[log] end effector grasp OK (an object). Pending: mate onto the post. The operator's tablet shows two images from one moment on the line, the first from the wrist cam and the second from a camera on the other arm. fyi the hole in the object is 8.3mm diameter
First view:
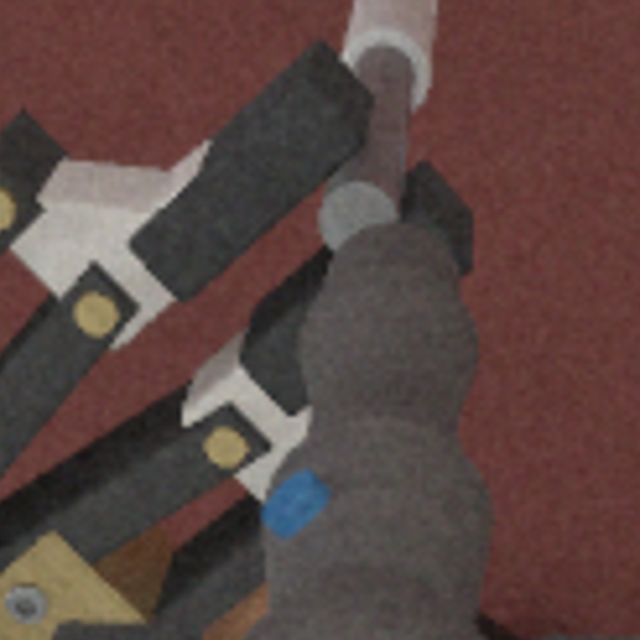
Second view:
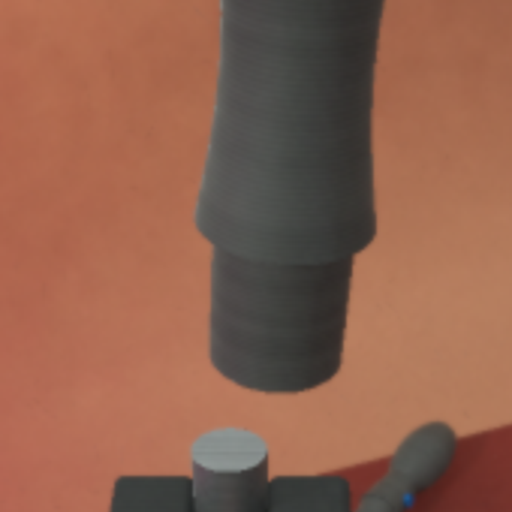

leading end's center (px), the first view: (393, 286)
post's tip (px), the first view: (358, 222)
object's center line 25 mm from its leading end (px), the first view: (385, 402)
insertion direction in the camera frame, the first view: [0.04, -0.55, 0.83]
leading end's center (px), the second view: (275, 357)
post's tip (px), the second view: (229, 449)
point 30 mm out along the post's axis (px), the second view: (220, 168)
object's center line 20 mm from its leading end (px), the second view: (289, 163)
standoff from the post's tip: 11 mm
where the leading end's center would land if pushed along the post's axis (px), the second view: (275, 444)
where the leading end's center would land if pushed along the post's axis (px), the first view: (397, 251)
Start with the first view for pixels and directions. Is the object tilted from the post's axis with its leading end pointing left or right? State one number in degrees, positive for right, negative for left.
-1.3
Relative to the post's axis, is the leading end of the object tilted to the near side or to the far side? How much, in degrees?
near side, 4.1 degrees
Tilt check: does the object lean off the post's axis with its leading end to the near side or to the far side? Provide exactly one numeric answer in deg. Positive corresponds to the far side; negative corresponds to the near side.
-4.1
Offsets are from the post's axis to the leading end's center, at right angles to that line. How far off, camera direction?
2 mm too far from the camera.
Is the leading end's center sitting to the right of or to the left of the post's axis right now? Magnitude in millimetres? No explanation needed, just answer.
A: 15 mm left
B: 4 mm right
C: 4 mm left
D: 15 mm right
B
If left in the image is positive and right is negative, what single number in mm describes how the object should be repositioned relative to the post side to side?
+4 mm
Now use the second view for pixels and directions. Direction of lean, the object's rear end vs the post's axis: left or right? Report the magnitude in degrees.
right, 3.6 degrees
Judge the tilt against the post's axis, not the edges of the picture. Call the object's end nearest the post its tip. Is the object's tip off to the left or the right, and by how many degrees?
The left, 3.6°
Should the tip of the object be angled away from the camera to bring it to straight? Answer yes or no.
no
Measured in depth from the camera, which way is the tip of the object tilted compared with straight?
Away from the camera
